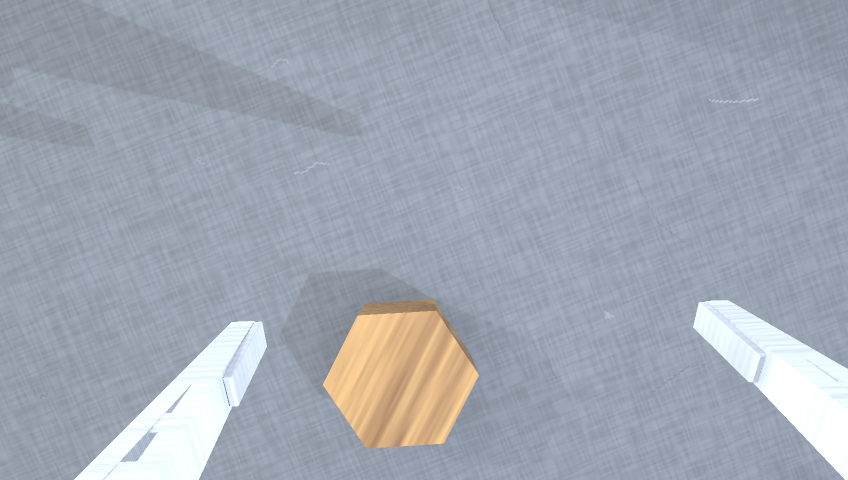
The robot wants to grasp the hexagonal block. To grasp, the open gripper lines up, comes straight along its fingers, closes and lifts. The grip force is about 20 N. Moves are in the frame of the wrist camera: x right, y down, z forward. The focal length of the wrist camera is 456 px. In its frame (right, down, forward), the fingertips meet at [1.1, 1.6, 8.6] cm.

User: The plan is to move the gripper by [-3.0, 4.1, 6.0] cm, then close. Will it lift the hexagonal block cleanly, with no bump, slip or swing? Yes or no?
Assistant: No
